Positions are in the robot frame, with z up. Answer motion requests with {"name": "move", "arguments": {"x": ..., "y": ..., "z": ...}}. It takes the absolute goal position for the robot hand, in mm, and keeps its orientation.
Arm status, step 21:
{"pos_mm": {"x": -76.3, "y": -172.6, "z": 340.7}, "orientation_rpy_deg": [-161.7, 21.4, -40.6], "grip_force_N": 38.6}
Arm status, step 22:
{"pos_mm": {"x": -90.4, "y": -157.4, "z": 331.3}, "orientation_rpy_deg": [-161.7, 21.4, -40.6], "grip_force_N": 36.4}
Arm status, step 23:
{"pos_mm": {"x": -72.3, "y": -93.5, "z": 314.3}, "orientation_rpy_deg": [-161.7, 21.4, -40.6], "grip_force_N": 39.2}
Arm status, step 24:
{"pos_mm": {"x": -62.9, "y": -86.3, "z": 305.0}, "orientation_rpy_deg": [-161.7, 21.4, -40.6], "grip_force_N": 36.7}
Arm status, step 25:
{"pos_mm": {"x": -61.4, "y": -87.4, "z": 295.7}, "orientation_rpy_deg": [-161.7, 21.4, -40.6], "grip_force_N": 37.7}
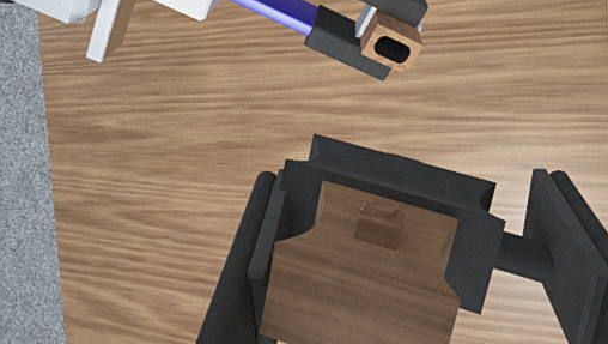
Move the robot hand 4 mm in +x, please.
{"name": "move", "arguments": {"x": -57.4, "y": -87.4, "z": 295.7}}
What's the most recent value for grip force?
37.7 N
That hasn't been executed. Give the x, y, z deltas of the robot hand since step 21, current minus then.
{"x": 14.9, "y": 85.2, "z": -45.0}
